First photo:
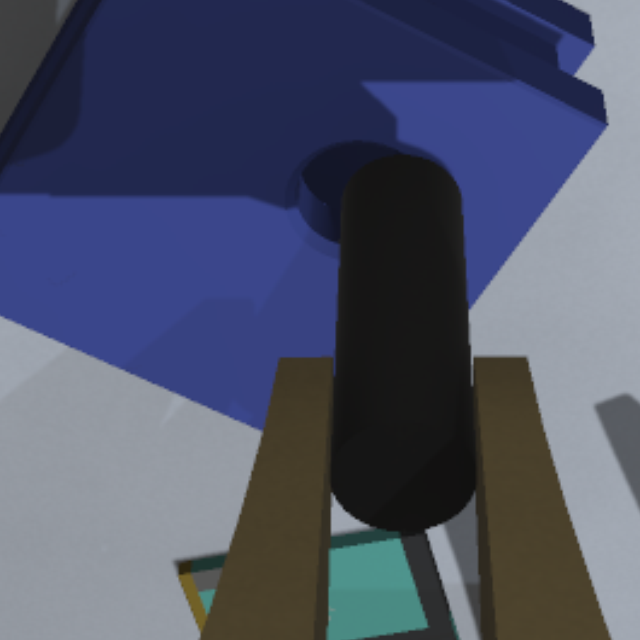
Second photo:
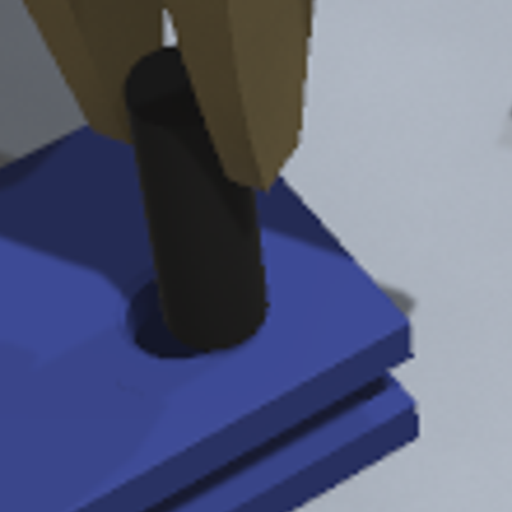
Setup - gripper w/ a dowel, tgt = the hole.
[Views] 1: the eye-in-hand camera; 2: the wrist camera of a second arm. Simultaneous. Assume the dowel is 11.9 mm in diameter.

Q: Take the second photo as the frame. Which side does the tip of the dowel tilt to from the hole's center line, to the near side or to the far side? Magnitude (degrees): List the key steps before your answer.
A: If it were straight, the dowel would be seen about 40° from end-on
It's seen about 39° from end-on
Its tail end leans 40 - 39 = 1° to the near side, so its tip points to the far side
=> 1 deg to the far side
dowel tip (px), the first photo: [402, 204]
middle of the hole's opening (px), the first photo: [358, 202]
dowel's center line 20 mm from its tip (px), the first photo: [402, 344]
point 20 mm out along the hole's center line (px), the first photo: [351, 338]
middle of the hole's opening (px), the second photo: [180, 308]
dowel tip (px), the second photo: [215, 307]
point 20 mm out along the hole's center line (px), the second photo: [158, 187]
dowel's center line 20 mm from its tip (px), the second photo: [197, 187]
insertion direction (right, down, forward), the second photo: [0.08, 0.75, 0.65]
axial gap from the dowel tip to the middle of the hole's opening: 1.4 mm
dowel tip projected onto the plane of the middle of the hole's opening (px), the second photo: [217, 315]
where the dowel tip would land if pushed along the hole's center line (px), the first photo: [402, 196]
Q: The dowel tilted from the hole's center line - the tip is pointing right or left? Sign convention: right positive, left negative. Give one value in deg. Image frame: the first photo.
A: -1
